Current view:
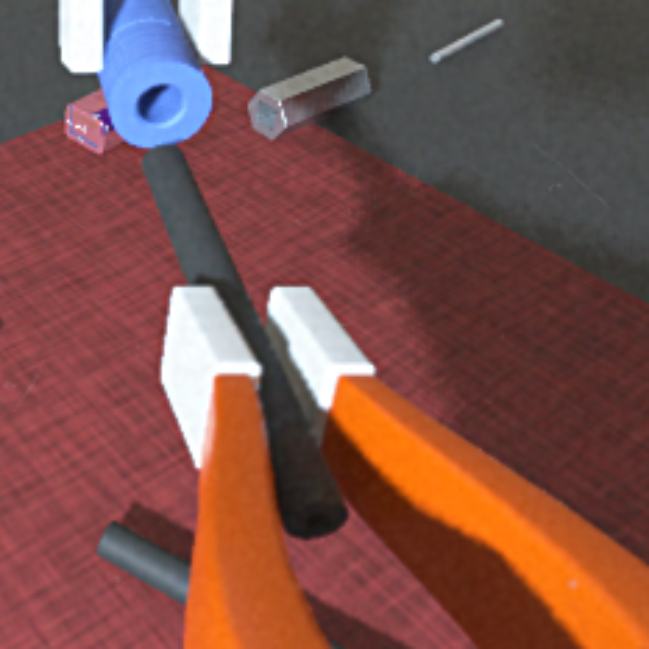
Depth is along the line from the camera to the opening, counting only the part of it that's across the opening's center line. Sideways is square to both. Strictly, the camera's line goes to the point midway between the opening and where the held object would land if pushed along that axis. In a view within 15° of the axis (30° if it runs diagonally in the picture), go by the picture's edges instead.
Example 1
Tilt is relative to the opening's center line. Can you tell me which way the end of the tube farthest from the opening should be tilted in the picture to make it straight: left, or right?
Left
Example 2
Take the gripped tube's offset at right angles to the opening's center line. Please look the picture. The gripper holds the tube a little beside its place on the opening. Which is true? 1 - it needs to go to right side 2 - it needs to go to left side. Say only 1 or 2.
1
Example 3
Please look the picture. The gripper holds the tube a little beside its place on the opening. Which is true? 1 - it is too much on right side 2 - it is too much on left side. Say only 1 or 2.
2
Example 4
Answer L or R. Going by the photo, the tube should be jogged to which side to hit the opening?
R
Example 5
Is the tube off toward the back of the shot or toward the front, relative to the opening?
Toward the back
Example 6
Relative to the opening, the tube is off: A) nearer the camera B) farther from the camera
B
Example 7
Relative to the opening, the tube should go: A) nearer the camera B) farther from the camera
A
